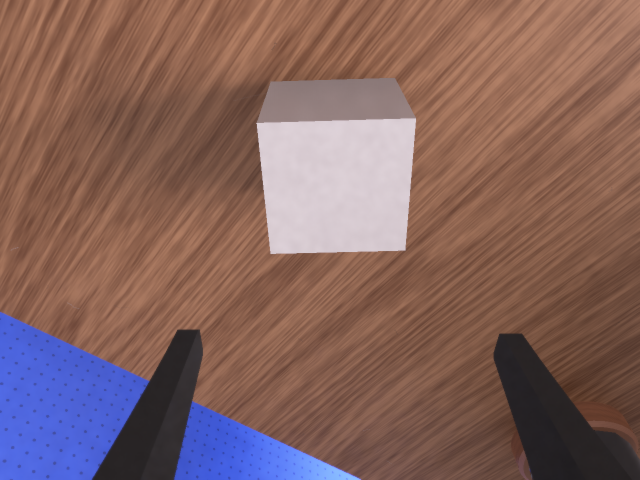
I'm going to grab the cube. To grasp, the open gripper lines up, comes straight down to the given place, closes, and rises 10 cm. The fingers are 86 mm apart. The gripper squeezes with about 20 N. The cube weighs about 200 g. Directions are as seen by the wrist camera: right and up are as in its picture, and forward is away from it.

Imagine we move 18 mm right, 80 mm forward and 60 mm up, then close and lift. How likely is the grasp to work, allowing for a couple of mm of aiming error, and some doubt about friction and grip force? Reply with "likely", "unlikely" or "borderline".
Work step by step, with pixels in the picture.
Open fingertips: (283, 172) and (469, 175)
Their height above the table: 35 mm
Way in: a finger hits the cube at (268, 206).
Answer: unlikely

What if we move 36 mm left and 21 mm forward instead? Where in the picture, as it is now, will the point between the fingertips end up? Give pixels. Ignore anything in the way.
(237, 328)

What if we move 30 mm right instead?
(451, 341)
